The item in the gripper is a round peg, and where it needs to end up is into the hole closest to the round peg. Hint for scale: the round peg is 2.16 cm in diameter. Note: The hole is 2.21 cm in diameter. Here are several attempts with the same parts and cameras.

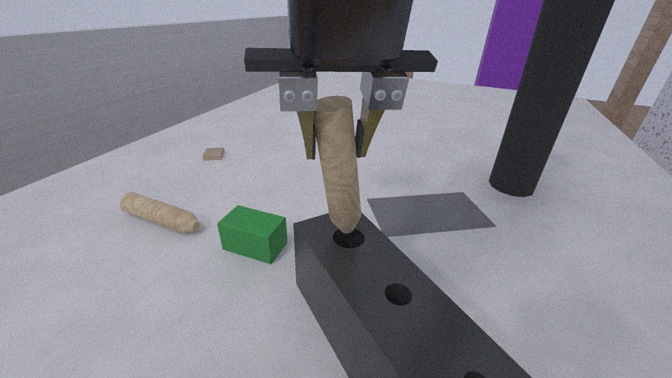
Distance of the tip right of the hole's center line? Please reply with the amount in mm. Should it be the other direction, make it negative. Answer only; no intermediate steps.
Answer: -1.5
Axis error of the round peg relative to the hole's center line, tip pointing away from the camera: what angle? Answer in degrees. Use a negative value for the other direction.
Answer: +6
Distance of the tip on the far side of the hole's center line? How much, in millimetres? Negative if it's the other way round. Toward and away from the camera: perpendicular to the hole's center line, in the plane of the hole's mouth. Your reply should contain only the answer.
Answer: +6.5
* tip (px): x=347, y=228
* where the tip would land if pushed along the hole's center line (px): x=346, y=231

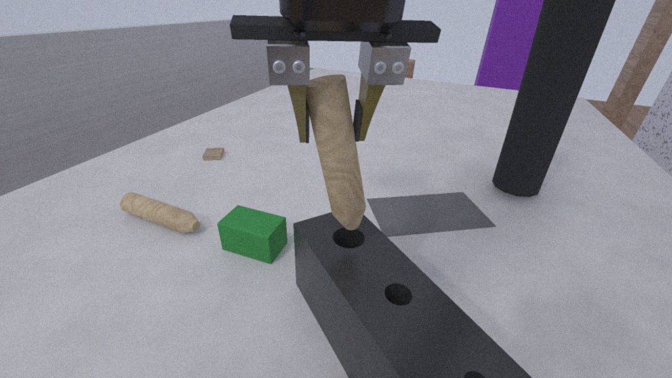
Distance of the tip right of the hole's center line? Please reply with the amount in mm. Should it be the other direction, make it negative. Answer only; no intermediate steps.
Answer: +1.5
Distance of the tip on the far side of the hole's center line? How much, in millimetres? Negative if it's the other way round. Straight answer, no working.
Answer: -6.0
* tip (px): x=351, y=225
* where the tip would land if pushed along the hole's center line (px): x=350, y=243

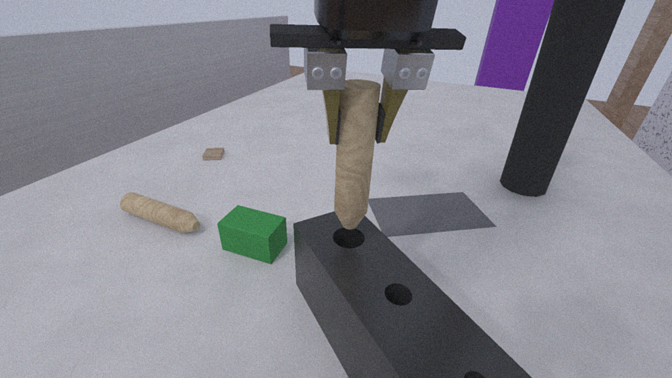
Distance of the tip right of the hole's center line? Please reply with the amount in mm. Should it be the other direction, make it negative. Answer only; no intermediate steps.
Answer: 0.0
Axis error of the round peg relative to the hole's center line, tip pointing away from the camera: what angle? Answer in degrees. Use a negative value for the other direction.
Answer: 0
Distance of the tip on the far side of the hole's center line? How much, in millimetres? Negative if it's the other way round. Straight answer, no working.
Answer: 0.0
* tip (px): x=349, y=224
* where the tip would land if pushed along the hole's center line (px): x=348, y=237

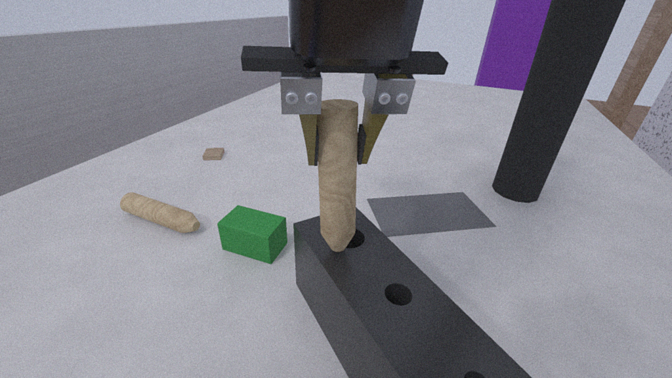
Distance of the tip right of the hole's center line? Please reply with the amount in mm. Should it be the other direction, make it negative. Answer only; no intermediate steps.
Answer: -6.7
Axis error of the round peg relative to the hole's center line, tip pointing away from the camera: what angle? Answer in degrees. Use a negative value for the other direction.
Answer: -2
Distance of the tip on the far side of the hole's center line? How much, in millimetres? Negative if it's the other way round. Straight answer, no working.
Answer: -13.6
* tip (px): x=338, y=246
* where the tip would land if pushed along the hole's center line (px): x=337, y=250

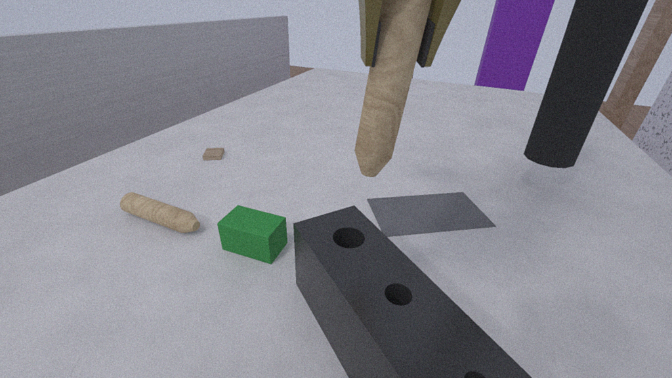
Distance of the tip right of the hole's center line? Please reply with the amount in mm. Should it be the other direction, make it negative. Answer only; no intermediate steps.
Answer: +9.2
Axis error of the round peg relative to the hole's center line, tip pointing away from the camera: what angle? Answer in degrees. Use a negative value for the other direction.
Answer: -2
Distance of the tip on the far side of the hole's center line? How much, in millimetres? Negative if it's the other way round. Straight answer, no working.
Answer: -2.6
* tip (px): x=368, y=173
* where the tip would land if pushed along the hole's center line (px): x=361, y=241
